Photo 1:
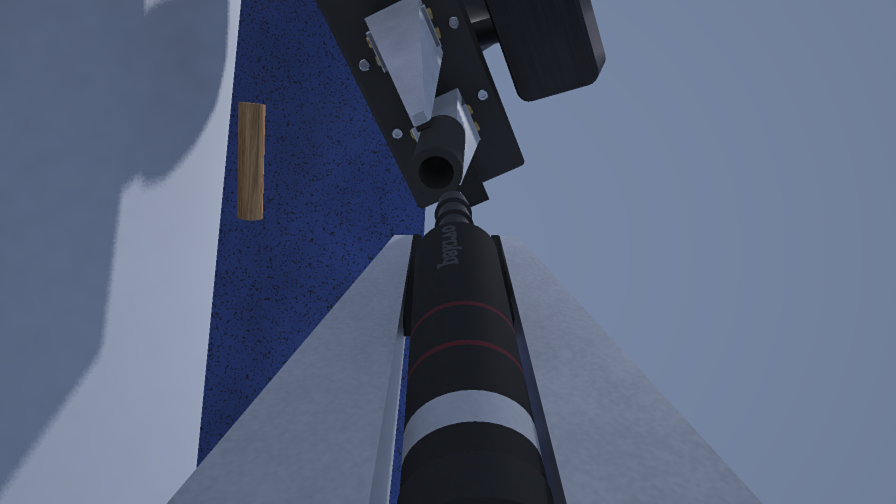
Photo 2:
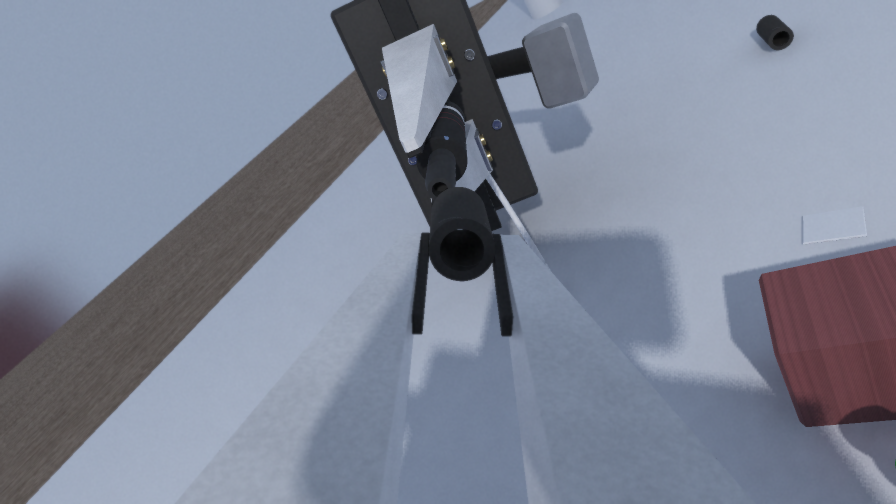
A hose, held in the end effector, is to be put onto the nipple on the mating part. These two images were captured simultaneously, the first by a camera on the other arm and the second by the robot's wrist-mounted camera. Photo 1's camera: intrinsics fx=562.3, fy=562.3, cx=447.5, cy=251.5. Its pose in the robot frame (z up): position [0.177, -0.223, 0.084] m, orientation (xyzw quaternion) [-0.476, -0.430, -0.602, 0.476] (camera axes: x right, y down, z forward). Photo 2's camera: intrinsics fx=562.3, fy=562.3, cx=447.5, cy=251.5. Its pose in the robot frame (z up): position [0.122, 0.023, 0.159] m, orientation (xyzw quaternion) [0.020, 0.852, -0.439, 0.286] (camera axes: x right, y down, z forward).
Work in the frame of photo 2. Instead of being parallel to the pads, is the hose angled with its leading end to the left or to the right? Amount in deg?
0.9 degrees left
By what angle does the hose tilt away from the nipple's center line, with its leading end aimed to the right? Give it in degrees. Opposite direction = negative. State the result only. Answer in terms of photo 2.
-0.9
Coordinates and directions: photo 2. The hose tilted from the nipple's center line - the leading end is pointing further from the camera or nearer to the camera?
Further
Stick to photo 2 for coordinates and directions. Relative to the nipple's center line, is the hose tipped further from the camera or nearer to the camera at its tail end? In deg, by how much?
5.0 degrees nearer
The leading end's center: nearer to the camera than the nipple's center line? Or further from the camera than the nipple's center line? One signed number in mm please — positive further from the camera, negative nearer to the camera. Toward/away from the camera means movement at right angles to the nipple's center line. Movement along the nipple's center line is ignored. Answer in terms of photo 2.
1.9
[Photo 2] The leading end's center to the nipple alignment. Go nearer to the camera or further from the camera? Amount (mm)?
1.9 mm nearer
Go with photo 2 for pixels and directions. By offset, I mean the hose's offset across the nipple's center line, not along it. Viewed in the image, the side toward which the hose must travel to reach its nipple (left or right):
Left
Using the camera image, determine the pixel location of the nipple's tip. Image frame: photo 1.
(452, 204)
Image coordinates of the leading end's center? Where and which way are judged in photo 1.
(436, 172)
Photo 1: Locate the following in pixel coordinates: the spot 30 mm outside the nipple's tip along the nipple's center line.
(449, 162)
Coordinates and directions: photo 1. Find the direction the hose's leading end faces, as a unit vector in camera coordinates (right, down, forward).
[-0.05, 0.50, -0.87]
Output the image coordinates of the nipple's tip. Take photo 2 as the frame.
(439, 189)
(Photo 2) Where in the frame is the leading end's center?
(458, 213)
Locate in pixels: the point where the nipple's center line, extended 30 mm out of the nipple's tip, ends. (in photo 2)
(436, 235)
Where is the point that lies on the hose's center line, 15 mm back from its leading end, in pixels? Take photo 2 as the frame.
(460, 231)
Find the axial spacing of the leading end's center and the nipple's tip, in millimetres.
11.4
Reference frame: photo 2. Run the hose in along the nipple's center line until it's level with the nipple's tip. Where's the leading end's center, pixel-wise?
(458, 197)
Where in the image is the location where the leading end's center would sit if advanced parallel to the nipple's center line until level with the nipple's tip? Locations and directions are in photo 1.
(436, 189)
